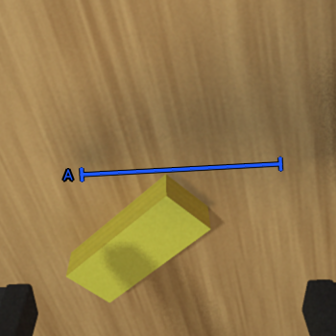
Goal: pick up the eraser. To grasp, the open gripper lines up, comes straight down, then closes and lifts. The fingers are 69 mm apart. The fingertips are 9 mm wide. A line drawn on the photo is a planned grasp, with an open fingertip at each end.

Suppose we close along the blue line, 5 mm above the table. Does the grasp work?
No
